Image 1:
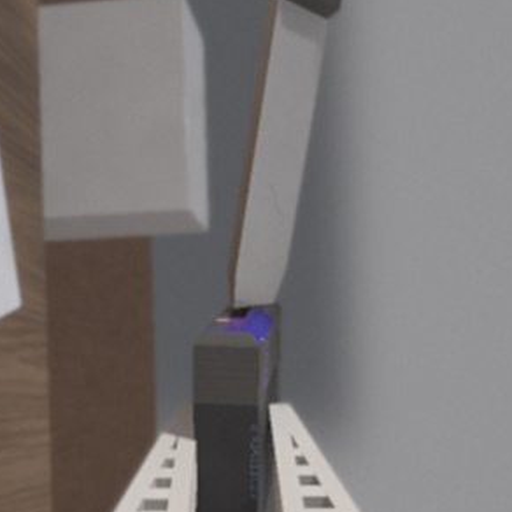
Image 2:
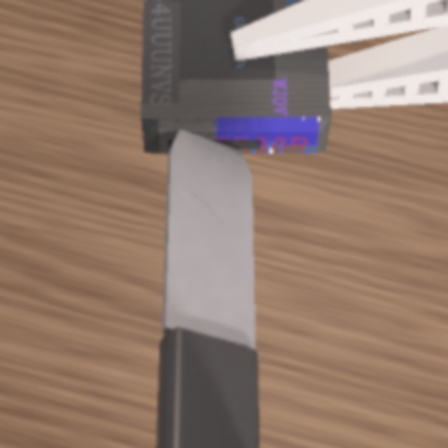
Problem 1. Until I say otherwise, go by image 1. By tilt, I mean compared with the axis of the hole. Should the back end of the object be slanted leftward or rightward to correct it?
It should be slanted leftward.

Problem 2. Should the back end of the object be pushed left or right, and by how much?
Left, 8.6°

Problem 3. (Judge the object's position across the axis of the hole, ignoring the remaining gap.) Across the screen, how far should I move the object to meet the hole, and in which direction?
2 mm to the left
